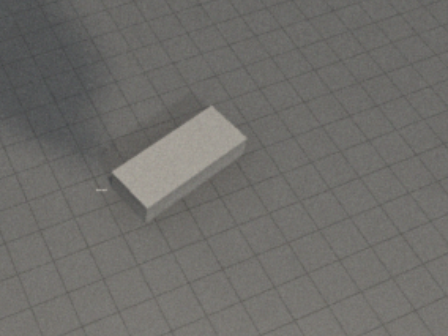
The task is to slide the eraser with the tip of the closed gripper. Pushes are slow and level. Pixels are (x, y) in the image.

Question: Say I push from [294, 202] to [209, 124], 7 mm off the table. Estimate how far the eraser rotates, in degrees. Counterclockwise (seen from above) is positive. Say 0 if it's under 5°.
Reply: 40
